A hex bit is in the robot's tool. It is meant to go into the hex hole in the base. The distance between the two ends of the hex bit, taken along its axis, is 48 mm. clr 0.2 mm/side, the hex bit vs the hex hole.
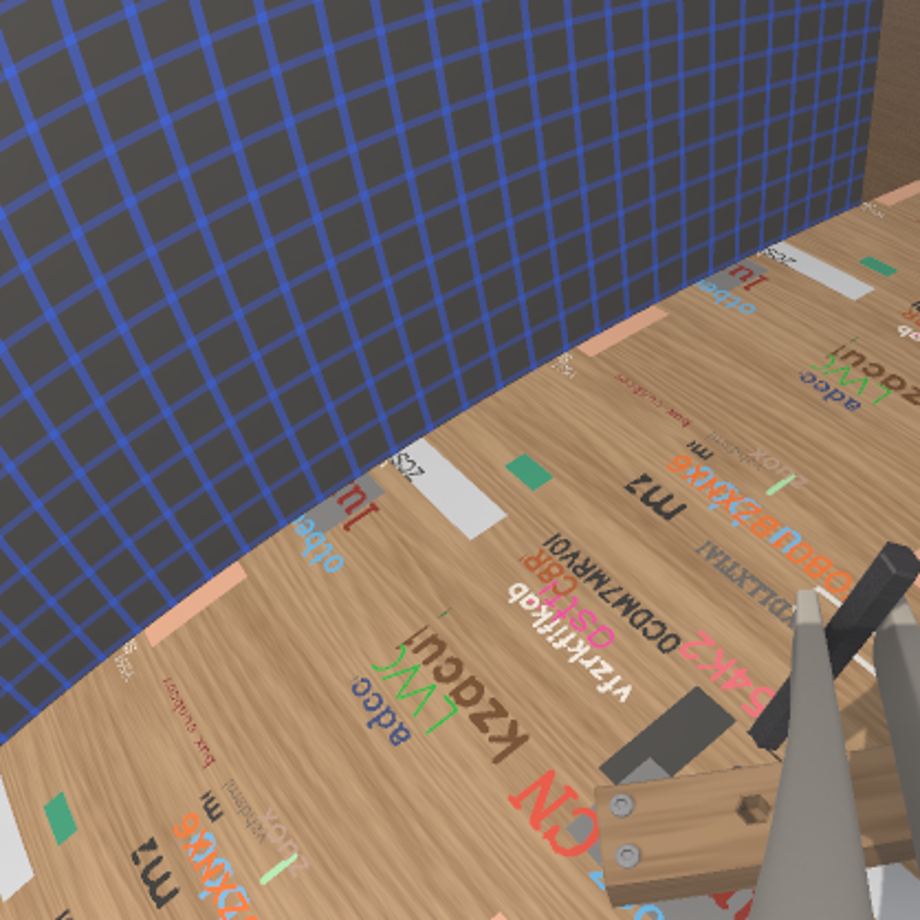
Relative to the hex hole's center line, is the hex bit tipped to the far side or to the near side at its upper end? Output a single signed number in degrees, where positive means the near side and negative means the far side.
-6

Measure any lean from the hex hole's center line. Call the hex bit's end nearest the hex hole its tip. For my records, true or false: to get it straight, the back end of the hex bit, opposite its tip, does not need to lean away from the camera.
True

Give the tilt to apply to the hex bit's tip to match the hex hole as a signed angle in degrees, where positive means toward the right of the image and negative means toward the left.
+18°

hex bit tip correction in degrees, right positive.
18

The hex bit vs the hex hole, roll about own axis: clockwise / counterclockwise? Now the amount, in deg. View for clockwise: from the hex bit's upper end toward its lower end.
9° clockwise

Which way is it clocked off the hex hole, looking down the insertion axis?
Clockwise

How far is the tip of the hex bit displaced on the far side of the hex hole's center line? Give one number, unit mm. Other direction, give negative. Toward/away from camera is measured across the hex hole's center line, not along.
-0.6

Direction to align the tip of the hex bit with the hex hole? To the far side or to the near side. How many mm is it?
0.6 mm to the far side
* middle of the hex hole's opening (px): (754,807)
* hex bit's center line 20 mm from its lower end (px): (814,673)
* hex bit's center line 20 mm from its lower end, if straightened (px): (773,676)
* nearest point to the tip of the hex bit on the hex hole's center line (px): (764,732)
